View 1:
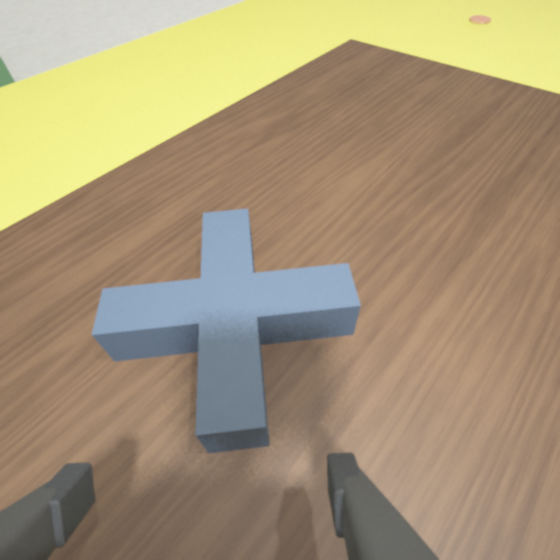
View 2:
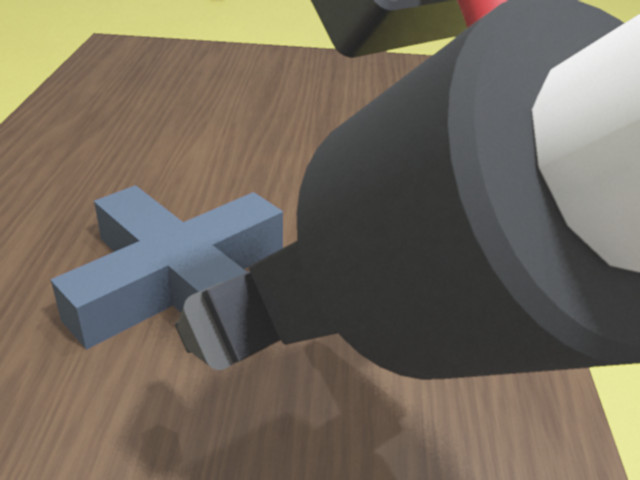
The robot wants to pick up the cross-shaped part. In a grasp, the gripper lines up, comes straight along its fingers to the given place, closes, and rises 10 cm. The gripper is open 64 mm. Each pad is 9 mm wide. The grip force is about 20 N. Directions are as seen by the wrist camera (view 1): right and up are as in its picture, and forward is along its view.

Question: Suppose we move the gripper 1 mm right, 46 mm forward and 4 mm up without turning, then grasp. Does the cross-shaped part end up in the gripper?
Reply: Yes

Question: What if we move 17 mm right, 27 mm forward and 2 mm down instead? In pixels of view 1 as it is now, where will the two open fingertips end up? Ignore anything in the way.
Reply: (183, 444) and (367, 437)
